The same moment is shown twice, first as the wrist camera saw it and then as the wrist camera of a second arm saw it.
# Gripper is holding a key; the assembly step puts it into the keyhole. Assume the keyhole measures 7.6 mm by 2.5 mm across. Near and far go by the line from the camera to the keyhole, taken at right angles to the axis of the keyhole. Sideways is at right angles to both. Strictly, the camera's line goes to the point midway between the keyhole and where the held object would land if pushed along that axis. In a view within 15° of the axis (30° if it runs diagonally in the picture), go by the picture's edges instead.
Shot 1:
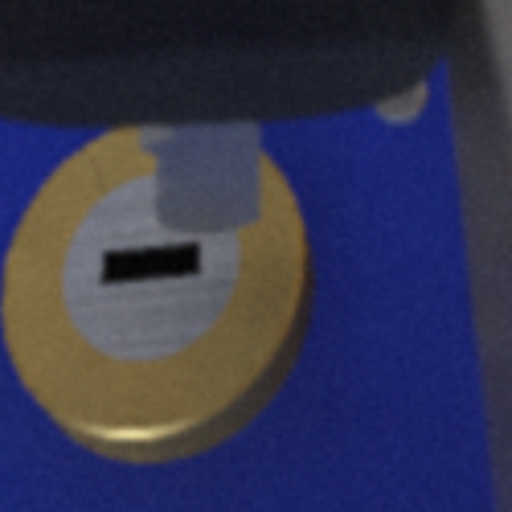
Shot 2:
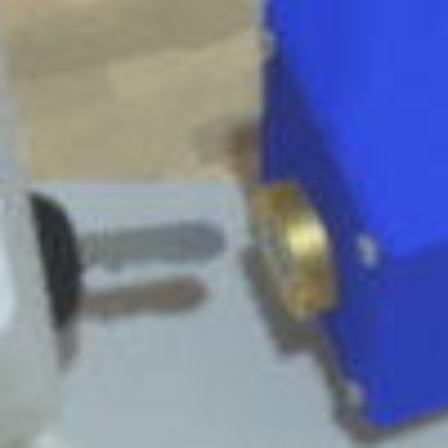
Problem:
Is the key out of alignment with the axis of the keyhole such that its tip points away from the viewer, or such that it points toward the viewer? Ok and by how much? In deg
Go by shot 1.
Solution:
away, 10.7°
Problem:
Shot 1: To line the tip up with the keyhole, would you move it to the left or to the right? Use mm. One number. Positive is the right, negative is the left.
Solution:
-5.0
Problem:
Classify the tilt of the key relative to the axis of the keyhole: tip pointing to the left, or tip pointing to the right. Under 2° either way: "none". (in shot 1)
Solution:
left
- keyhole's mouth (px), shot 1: (151, 263)
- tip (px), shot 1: (209, 217)
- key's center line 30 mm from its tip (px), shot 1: (190, 60)
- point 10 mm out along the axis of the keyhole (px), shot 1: (120, 208)
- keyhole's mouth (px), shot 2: (277, 254)
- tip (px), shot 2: (223, 240)
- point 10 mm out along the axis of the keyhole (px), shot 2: (221, 273)
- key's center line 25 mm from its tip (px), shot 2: (74, 257)
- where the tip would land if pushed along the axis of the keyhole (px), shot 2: (265, 226)
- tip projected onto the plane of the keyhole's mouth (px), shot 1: (227, 257)
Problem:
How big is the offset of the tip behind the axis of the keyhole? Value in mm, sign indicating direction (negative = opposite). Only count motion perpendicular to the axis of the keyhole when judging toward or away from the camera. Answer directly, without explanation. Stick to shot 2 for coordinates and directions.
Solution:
2.7
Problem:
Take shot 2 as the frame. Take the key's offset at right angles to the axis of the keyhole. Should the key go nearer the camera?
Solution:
Yes
